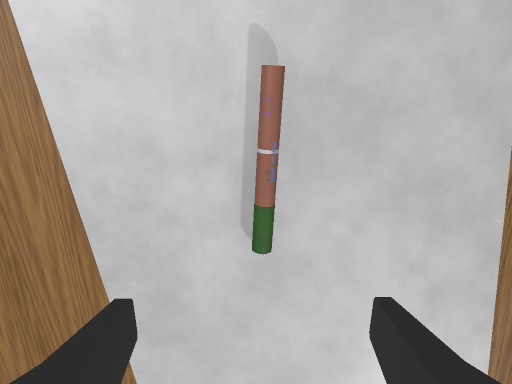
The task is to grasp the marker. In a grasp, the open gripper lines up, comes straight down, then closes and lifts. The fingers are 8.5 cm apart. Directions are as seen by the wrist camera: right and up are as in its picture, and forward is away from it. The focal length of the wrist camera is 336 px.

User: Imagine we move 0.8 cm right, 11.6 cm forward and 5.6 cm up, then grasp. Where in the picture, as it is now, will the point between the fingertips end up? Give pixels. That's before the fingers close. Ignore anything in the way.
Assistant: (265, 176)

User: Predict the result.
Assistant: The fingers miss it, and close on air.

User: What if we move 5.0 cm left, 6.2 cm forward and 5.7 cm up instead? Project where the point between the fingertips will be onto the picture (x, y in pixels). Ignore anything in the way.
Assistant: (162, 169)

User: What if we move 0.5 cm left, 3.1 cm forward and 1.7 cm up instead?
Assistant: (243, 253)

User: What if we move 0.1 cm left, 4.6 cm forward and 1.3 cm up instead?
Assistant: (251, 255)

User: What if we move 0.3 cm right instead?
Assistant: (261, 316)

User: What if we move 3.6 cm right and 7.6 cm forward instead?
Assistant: (315, 268)

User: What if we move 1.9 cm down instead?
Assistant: (253, 368)

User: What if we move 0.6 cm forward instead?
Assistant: (253, 310)
